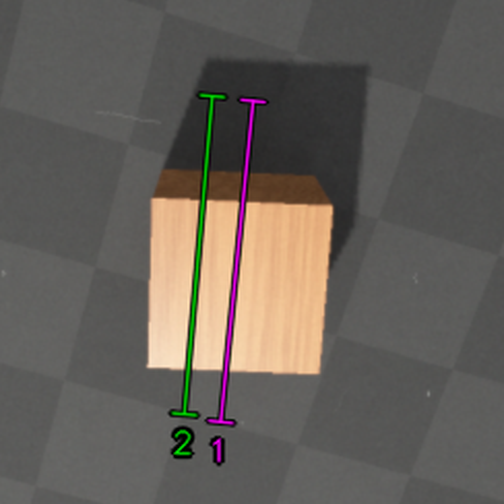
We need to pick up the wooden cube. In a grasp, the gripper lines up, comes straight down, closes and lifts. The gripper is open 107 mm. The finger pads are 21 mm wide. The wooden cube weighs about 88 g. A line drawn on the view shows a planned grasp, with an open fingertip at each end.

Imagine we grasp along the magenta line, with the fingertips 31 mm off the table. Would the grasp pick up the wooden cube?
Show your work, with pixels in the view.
Open fingertips: [220, 421] and [253, 101]
Way in: clear.
The fingers overlap it by 21 mm from their tips.
Width at the pads: 53 mm
Once gripped, the pads press on it head-on.
Weight: about 88 g
Center of mass: [236, 265], 0 mm horizontally from the middle of where it's gripped
The pads can hold that.
Answer: Yes
